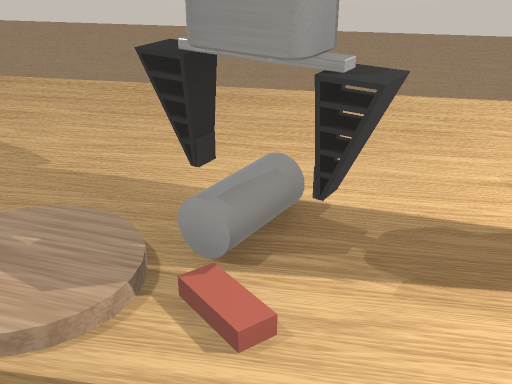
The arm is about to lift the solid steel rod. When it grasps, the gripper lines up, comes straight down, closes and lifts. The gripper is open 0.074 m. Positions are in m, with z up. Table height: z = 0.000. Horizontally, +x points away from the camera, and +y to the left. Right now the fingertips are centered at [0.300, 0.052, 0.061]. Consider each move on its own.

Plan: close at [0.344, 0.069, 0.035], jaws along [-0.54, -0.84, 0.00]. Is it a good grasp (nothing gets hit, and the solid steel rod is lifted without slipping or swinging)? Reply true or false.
false

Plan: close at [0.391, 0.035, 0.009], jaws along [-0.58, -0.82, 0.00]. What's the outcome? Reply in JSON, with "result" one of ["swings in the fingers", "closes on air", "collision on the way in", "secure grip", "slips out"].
{"result": "swings in the fingers"}

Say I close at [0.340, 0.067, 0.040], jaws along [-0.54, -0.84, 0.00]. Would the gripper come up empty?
Yes.
